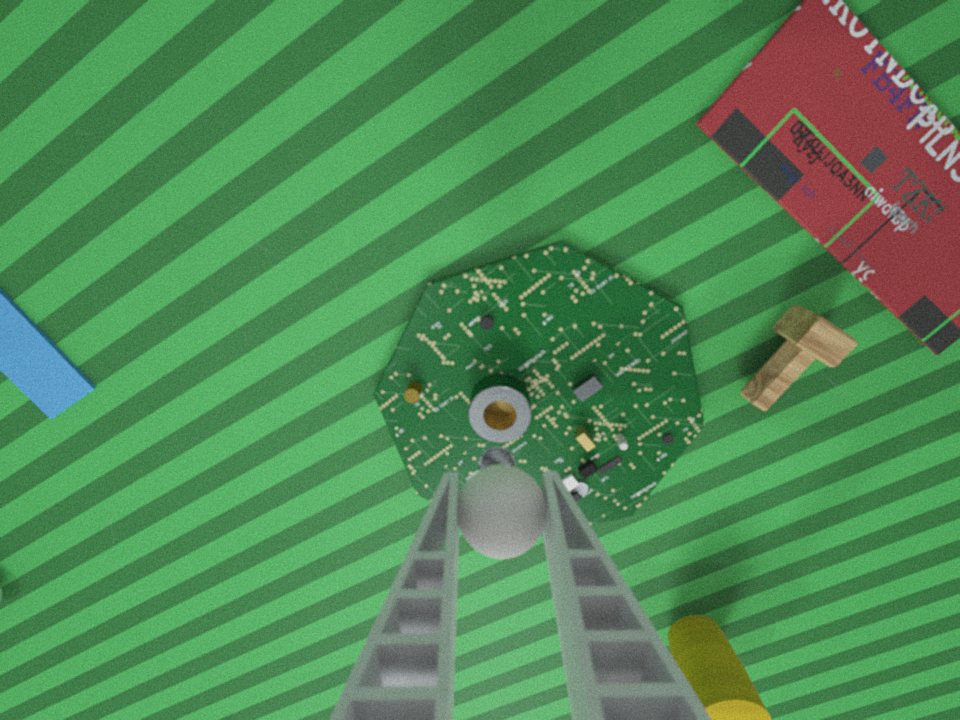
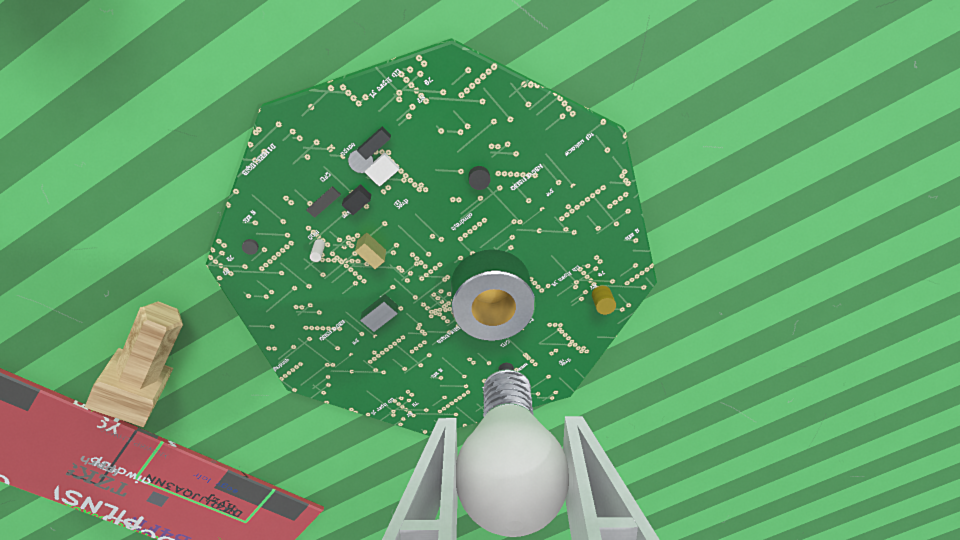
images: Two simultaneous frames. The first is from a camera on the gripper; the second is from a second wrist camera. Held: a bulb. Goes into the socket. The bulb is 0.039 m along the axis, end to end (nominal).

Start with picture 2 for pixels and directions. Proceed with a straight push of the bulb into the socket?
No. Swing the bulb's tail end 3° right and 3° toward the camera, pivoting on its leading end. Move the bulb 0.7 mm left and 0.8 mm toward the camera. Then push it straight in.
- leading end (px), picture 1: (497, 461)
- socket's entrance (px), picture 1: (499, 415)
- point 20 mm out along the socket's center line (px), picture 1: (499, 443)
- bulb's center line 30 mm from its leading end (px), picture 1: (502, 518)
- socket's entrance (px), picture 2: (493, 308)
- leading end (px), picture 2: (506, 385)
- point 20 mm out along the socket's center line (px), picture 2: (499, 350)
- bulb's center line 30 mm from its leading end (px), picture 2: (512, 488)
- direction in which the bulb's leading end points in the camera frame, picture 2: [-0.01, -0.57, 0.82]
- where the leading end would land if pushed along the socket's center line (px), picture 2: (496, 309)
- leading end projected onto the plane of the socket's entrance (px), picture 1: (497, 414)
